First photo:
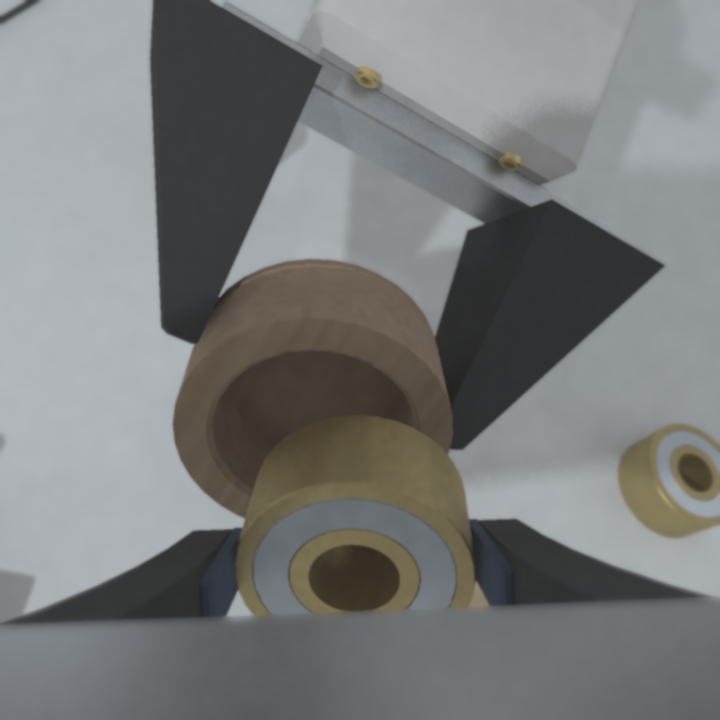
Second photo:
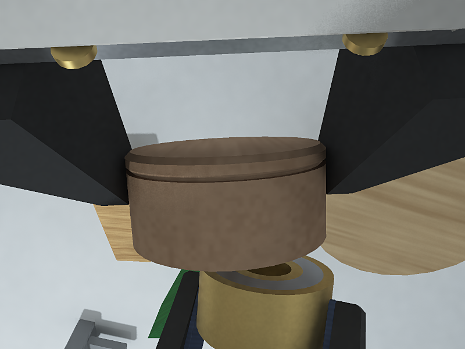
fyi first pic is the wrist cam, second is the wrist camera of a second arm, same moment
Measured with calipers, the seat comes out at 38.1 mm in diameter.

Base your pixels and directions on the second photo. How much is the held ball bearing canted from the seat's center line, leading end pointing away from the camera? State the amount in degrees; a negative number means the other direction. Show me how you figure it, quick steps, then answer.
Leading end at x=266, y=266
10 mm back along its center line: x=263, y=299
If it were straight, that would be at x=267, y=298
The difference has a component of 1.2 px toward the camera
At about 1.75 px/mm, that's 1.2 / 1.75 = 0.7 mm
Its tail end leans asin(0.7 / 10) = 4° that way, so its leading end points away from the camera
=> 4
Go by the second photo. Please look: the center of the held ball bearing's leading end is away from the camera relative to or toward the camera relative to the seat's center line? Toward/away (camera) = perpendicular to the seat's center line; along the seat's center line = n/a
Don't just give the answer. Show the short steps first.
The second photo: leading end at x=266, y=266, seat at x=229, y=230
The first photo: leading end at x=359, y=504, seat at x=314, y=438
Let g be the gap along the axis, d the offset away from the second photo's camera, and s the offset to the right in the second photo
s ≈ 9.9 mm
In the second photo it looks 10.6 mm out along the axis: 0.95 g - 0.32 d + 0.02 s = 10.6
In the first photo it looks 11.5 mm out along the axis: 0.65 g + 0.7 d + 0.29 s = 11.5
Solving: g = 11.5 mm, d = 1.6 mm
=> Away
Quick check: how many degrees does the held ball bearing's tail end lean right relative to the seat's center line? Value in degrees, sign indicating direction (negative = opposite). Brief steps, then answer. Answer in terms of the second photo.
Leading end at x=266, y=266
10 mm back along its center line: x=263, y=299
If it were straight, that would be at x=267, y=298
The difference has a component of 4.1 px left
At about 3.45 px/mm, that's 4.1 / 3.45 = 1.2 mm
Its tail end leans asin(1.2 / 10) = 7° that way, so its leading end points right
=> -7
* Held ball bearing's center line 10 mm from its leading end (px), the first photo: x=356, y=543
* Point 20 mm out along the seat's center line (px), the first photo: x=311, y=518
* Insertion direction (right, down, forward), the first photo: [-0.03, -0.57, 0.82]
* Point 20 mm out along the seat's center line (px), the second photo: x=232, y=297
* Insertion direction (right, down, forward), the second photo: [-0.05, -0.98, -0.17]
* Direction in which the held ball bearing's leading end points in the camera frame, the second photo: [0.07, -0.99, -0.11]
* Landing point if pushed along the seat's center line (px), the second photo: x=265, y=227
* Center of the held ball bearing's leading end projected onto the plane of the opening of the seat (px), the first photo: x=357, y=460
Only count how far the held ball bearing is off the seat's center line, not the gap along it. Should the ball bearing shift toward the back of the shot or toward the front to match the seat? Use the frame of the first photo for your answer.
Toward the front
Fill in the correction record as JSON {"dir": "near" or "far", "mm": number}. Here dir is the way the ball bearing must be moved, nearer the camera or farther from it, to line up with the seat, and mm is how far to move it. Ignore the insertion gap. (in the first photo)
{"dir": "near", "mm": 5.7}
